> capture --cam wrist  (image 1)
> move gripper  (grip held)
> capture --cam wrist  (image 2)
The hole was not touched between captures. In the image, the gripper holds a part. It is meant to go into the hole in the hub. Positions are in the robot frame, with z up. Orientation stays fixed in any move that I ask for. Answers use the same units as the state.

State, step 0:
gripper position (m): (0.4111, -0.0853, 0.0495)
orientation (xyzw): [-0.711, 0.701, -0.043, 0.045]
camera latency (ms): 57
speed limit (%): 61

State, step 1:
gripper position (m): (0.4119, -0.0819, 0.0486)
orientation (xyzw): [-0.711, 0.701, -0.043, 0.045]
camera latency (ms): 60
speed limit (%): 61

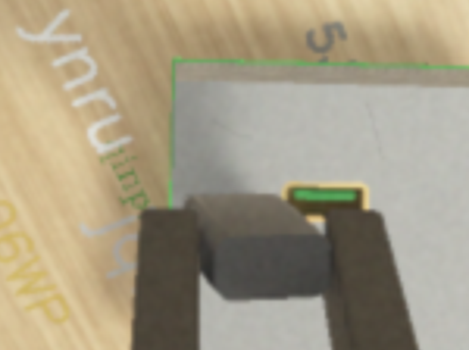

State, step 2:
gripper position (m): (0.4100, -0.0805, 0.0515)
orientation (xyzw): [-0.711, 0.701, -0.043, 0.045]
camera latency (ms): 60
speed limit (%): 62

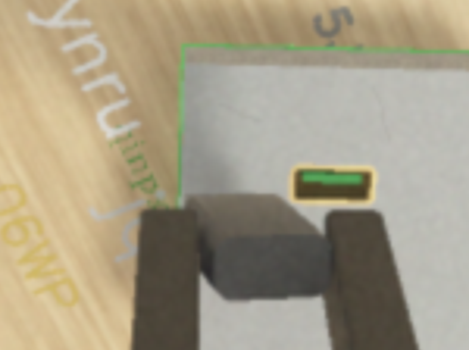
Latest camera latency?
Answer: 60 ms

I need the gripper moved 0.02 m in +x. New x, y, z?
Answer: (0.4300, -0.0805, 0.0515)

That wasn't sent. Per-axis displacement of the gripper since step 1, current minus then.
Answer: (-0.0019, 0.0014, 0.0029)
